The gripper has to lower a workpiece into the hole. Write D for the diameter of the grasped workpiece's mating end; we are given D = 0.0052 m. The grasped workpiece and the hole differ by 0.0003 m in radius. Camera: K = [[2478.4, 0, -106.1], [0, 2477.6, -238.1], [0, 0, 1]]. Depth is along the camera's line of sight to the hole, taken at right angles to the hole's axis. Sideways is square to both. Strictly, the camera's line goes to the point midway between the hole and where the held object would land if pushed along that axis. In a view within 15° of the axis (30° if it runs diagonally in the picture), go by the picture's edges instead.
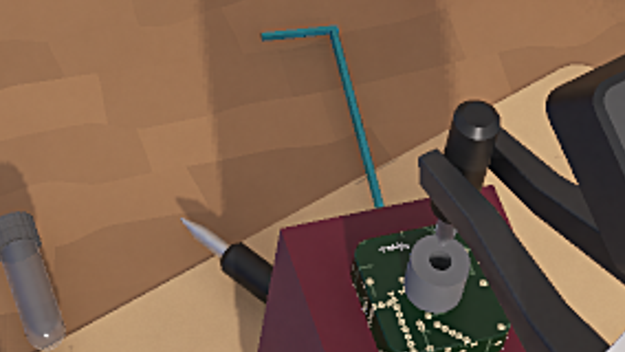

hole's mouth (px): (440, 260)
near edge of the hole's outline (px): (437, 269)
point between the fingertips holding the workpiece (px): (456, 152)
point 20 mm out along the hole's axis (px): (451, 221)
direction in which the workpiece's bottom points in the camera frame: [0.03, 0.65, 0.76]
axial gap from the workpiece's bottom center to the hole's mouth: 8.3 mm
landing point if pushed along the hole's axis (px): (436, 262)
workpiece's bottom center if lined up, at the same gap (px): (445, 244)

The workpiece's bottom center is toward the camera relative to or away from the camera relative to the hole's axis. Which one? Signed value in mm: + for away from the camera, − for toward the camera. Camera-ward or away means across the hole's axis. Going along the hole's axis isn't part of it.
-0.9
